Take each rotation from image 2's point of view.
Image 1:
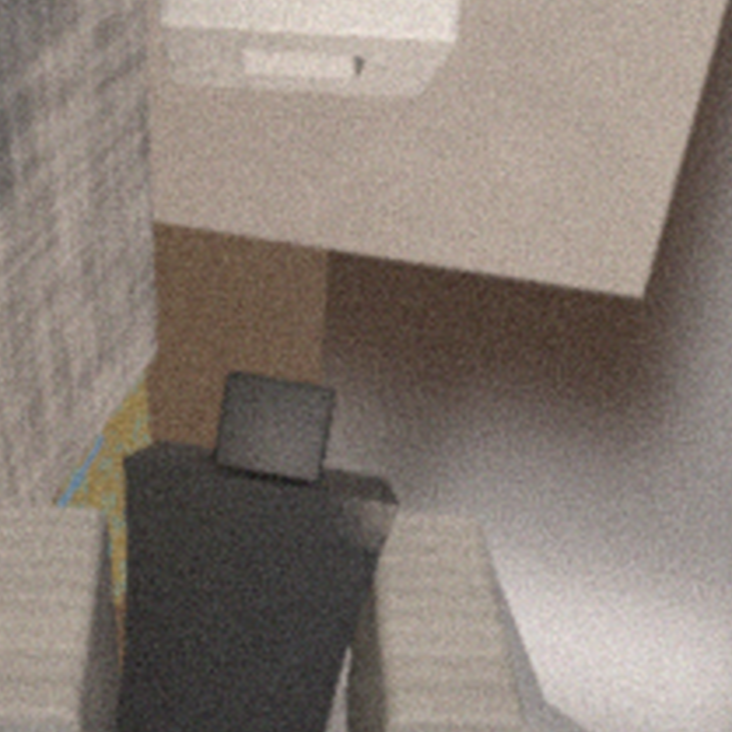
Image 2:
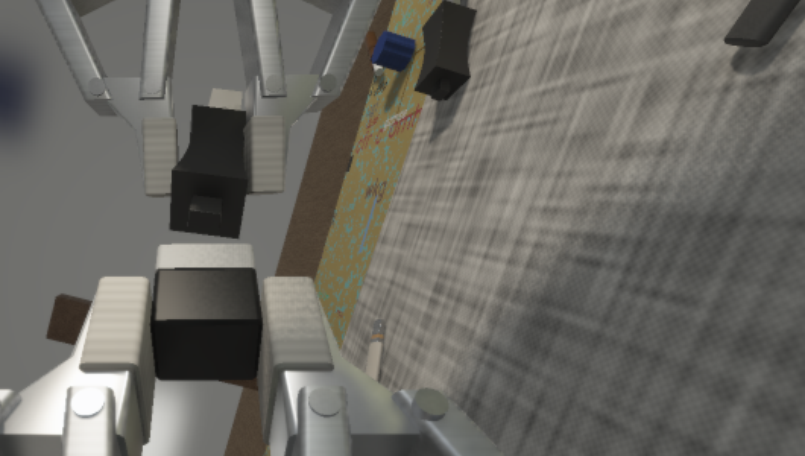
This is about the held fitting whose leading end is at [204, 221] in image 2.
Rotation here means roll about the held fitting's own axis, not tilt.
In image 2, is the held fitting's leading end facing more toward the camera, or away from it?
toward
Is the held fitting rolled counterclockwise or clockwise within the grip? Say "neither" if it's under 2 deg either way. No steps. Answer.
clockwise
